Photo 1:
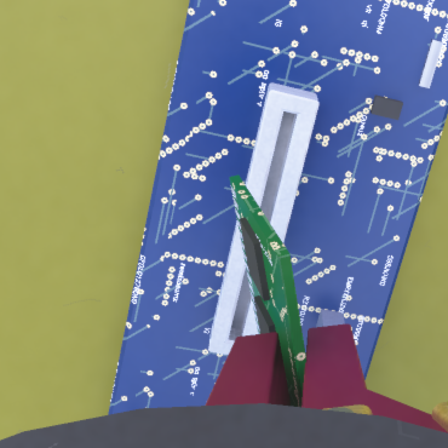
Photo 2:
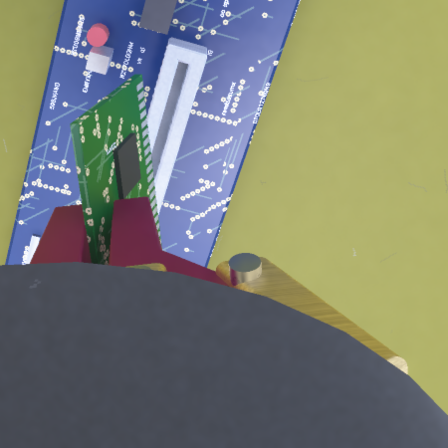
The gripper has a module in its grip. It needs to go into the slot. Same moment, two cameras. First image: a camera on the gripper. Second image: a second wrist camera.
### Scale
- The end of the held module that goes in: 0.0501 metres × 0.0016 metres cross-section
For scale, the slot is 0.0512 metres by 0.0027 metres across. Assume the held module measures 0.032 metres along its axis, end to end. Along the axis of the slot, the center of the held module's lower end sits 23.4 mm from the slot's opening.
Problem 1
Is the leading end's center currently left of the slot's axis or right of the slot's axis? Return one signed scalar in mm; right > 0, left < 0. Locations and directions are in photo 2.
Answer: 0.1
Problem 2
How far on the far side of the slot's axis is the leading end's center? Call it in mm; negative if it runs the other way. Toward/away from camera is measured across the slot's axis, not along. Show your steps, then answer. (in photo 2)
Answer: Photo 2: leading end at x=151, y=185, slot at x=156, y=156
Photo 1: leading end at x=257, y=305, slot at x=261, y=233
Let g be the gap along the axis, d the offset away from photo 2's camera, and s the offset to the right in photo 2
s ≈ 0.1 mm
In photo 2 it looks 6.3 mm out along the axis: 0.42 g + 0.91 d = 6.3
In photo 1 it looks 12.8 mm out along the axis: 0.39 g - 0.92 d - 0.1 s = 12.8
Solving: g = 23.5 mm, d = -3.9 mm
So: -3.9
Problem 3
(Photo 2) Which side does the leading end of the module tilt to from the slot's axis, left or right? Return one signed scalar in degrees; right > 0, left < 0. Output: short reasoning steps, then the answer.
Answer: Leading end at x=151, y=185
30 mm back along its center line: x=97, y=257
If it were straight, that would be at x=137, y=266
The difference has a component of 41.2 px left
At about 5.78 px/mm, that's 41.2 / 5.78 = 7.1 mm
Its back end leans asin(7.1 / 30) = 14° that way, so its leading end points right
So: 14
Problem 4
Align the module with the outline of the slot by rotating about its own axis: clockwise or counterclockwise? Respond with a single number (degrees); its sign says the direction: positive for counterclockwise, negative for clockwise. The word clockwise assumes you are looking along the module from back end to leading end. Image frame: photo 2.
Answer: -22
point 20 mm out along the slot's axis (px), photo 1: x=260, y=276
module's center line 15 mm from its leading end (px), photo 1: x=279, y=350
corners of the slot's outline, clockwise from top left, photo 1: x=283, y=111, x=297, y=115, x=240, y=343, x=227, y=341
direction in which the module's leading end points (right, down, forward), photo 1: [-0.36, -0.35, 0.86]
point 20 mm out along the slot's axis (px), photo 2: x=149, y=194
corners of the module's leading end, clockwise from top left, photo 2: x=135, y=76, x=142, y=76, x=166, y=285, x=160, y=285
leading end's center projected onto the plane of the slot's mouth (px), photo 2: x=159, y=142
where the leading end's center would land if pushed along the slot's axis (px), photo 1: x=258, y=251
